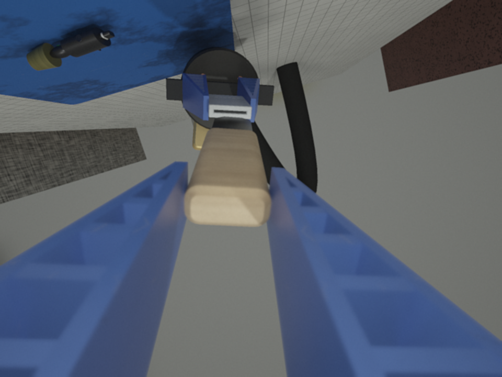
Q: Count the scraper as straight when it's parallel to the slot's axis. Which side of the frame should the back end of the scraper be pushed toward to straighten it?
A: Right

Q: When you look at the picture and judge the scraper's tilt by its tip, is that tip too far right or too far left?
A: The tip is too far right.
